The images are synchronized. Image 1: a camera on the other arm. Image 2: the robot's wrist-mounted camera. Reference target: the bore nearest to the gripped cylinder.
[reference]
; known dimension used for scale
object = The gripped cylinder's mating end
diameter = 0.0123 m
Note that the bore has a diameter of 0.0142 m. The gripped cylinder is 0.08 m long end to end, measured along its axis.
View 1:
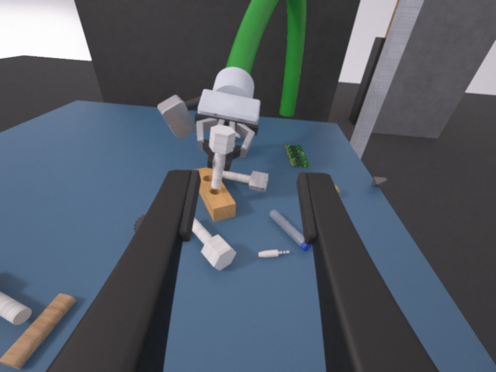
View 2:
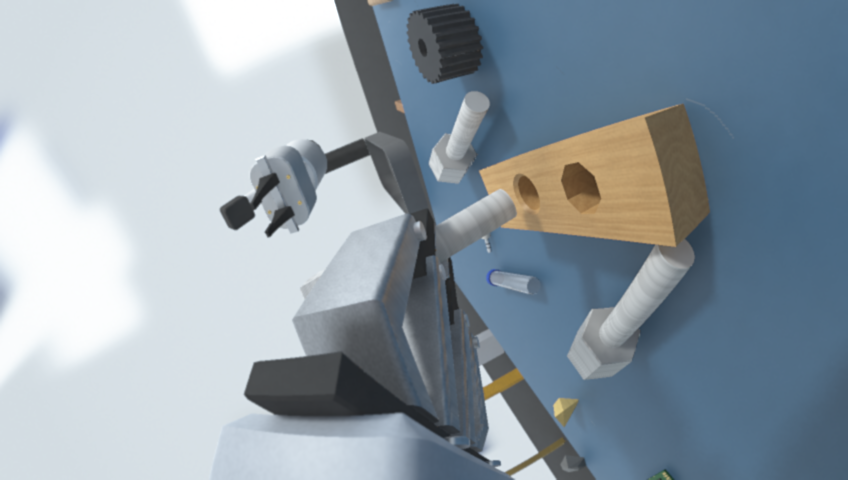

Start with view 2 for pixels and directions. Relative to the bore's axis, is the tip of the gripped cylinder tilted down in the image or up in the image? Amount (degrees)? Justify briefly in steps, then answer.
Tip at (506, 203)
30 mm back along its center line: (439, 243)
If it were straight, that would be at (436, 235)
The difference has a component of 8.4 px down in the image
At about 2.8 px/mm, that's 8.4 / 2.8 = 3.0 mm
Its rear end leans asin(3.0 / 30) = 6° that way, so its tip points up in the image
Answer: Up, 6°

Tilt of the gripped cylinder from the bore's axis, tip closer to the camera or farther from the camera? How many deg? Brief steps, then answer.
If it were straight, the gripped cylinder would be seen about 64° from end-on
It's seen about 68° from end-on
Its rear end leans 68 - 64 = 4° farther from the camera, so its tip points closer to the camera
Answer: Closer, 4°

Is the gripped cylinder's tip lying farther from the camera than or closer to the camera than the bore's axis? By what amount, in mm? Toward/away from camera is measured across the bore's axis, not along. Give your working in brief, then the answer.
View 2: tip at (506, 203), bore at (526, 194)
View 1: tip at (216, 186), bore at (215, 190)
Let g be the gap along the axis, d the offset away from view 2's camera, and s the offset downward in view 2
s ≈ 0.1 mm
In view 2 it looks 8.1 mm out along the axis: 0.87 g + 0.5 d = 8.1
In view 1 it looks 5.9 mm out along the axis: 0.8 g - 0.53 d + 0.27 s = 5.9
Solving: g = 8.4 mm, d = 1.6 mm
Answer: Farther, 1.6 mm
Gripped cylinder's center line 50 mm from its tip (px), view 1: (220, 153)
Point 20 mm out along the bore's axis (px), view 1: (215, 178)
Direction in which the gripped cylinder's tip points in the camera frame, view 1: [-0.18, 0.79, 0.58]
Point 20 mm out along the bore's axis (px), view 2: (482, 214)
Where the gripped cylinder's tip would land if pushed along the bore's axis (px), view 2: (524, 195)
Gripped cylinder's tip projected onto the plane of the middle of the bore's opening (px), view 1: (216, 191)
